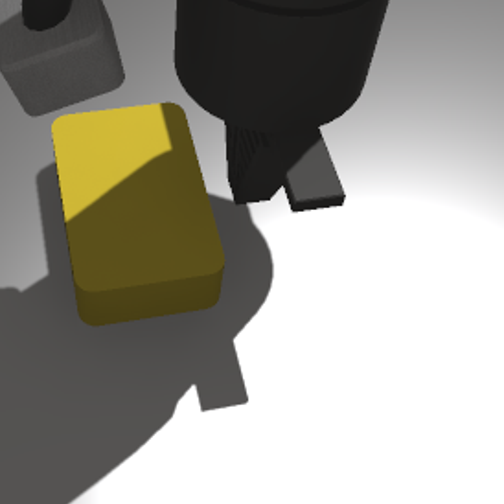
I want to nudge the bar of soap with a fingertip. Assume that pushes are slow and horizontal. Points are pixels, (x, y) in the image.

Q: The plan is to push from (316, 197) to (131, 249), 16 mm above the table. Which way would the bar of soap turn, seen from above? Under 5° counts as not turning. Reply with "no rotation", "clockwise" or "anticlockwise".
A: clockwise
